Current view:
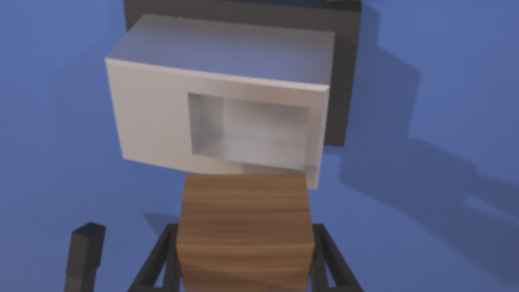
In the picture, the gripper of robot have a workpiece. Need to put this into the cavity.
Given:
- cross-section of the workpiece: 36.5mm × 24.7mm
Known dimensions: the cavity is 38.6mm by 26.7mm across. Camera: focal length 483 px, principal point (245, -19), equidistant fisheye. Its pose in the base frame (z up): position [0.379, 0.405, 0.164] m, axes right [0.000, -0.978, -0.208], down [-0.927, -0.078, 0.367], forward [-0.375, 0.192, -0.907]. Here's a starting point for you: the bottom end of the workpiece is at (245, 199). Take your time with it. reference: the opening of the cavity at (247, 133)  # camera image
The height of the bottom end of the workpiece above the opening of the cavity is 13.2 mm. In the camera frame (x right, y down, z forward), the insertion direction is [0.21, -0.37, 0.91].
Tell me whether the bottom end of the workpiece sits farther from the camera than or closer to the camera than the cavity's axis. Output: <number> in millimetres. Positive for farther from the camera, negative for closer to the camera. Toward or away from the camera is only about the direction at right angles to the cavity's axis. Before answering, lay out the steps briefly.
Leading end at (245, 199), cavity at (247, 133)
Gap along the axis ≈ 13.2 mm
Pushed straight in, it lands at (253, 172)
Its miss has a component of 35.5 px farther from the camera
Scale that way ≈ 2.14 px/mm
Offset = 35.5 / 2.14 = 16.6 mm
Answer: +16.6
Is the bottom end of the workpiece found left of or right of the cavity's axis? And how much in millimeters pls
5.9 mm right
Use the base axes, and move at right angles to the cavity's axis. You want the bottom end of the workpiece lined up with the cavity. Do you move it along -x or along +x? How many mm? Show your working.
Move right ≈ -5.9 mm, along [-0.21, -0.98, 0.00]
Move farther from the camera ≈ -16.6 mm, along [-0.98, 0.21, 0.00]
x: -5.9 × -0.21 + -16.6 × -0.98 = 17.5 mm
Answer: 17.5 mm +x
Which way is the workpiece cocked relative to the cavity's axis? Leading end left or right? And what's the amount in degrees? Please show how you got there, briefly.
Leading end at (245, 199)
20 mm back along its center line: (245, 248)
If it were straight, that would be at (231, 246)
The difference has a component of 13.9 px right
At about 3.42 px/mm, that's 13.9 / 3.42 = 4.1 mm
Its rear end leans asin(4.1 / 20) = 12° that way, so its leading end points left
Answer: 12° left
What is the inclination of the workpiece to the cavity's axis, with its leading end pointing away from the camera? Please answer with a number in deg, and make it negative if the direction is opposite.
+3
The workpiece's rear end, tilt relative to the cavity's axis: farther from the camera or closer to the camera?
Closer
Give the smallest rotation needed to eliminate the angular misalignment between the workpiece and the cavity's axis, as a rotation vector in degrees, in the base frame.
[-12, 0, 0]
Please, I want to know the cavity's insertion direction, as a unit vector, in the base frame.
[0.00, 0.00, -1.00]
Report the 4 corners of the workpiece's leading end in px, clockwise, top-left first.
(187, 173), (303, 173), (298, 221), (192, 221)
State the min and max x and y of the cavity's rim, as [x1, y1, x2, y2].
[187, 92, 309, 170]
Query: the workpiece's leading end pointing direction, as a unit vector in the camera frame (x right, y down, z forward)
[0.00, -0.37, 0.93]
